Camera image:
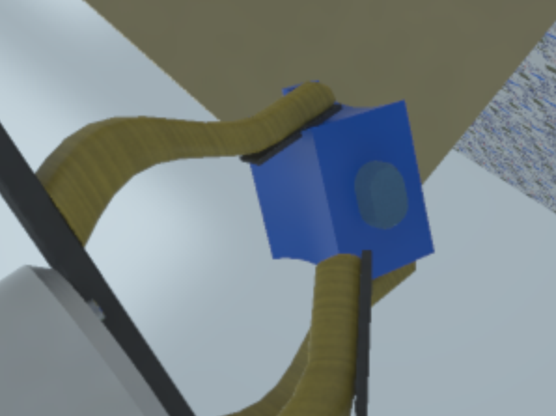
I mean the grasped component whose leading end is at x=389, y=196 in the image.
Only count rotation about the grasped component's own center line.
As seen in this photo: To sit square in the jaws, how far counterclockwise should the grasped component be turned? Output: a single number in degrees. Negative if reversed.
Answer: 16
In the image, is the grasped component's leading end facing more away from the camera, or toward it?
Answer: Toward
